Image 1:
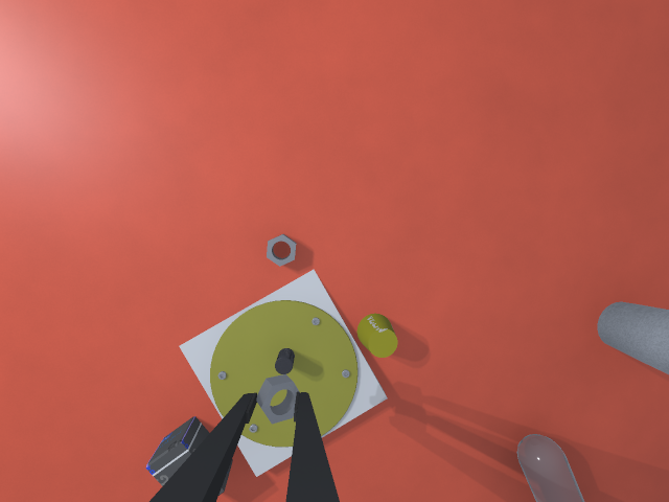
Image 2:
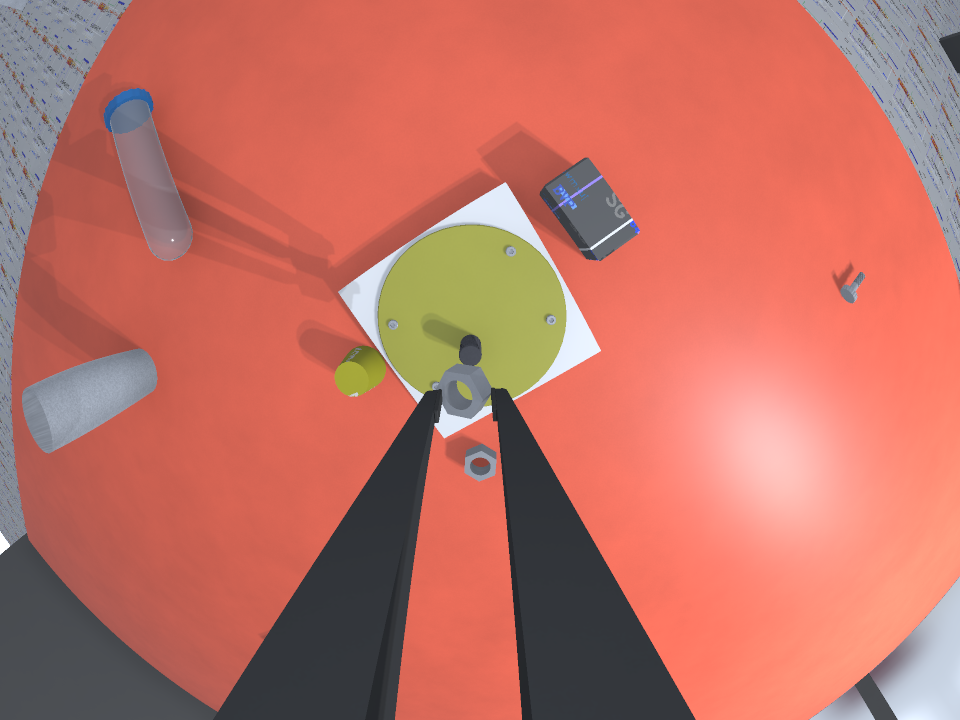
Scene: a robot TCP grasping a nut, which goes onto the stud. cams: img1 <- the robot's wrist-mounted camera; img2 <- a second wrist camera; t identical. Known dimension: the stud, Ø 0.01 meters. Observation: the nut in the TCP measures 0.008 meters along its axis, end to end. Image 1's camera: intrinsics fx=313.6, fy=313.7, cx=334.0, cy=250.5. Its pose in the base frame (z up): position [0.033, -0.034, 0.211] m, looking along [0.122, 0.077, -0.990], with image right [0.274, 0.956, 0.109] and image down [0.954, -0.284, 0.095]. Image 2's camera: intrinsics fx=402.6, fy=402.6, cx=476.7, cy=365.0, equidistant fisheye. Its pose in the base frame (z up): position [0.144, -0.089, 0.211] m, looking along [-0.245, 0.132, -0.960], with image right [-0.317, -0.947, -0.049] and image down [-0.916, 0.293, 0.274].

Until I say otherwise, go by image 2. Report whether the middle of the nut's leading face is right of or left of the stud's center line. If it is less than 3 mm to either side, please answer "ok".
ok
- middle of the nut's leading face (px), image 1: [275, 393]
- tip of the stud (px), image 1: [283, 366]
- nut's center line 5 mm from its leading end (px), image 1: [279, 398]
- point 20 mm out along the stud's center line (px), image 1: [279, 381]
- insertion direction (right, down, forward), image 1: [-0.06, -0.01, 1.00]
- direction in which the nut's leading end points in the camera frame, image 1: [-0.50, -0.03, 0.86]
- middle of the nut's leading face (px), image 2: [469, 386]
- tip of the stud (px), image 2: [470, 356]
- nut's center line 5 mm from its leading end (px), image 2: [463, 391]
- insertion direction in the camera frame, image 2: [0.00, -0.36, 0.93]
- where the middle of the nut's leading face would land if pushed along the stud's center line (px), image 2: [470, 355]
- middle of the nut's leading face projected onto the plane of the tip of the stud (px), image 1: [283, 366]
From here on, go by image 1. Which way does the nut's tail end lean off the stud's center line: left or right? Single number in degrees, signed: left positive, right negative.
-26
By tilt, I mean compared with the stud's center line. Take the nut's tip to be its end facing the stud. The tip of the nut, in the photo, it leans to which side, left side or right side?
left
